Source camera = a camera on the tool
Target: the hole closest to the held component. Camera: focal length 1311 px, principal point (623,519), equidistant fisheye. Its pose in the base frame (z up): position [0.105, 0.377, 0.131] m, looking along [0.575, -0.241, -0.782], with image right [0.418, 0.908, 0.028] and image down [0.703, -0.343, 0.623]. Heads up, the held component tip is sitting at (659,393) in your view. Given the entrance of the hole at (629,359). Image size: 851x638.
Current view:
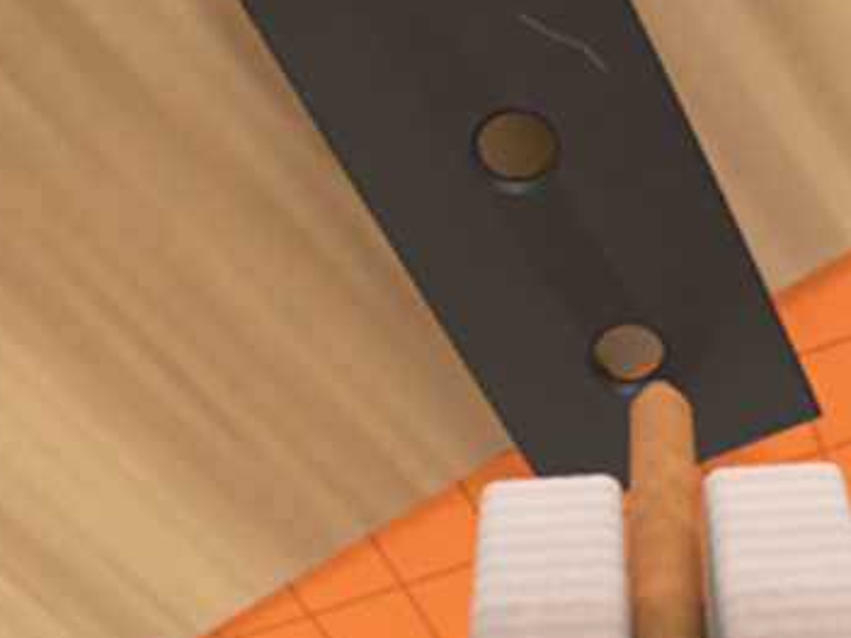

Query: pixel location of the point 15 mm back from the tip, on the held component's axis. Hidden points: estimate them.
(664,506)
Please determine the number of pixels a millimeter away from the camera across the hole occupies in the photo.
10.3
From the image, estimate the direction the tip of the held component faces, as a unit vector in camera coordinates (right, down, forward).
[0.00, -0.64, 0.77]
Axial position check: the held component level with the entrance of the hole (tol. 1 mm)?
Yes
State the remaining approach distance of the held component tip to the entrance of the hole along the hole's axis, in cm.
0.02 cm
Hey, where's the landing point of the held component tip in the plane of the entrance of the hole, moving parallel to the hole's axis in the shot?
(659,392)
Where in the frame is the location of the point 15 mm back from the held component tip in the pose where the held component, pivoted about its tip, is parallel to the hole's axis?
(669,502)
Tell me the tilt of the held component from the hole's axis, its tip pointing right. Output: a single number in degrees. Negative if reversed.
2
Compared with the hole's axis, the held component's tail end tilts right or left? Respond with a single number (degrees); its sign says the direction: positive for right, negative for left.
-2
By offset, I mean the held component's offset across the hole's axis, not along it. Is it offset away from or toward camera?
Away
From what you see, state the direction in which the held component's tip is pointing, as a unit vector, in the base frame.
[-0.01, 0.03, -1.00]
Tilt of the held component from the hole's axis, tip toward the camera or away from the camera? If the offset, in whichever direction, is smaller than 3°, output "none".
none
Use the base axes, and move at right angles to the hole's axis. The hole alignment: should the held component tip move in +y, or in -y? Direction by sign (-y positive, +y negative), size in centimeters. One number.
0.09
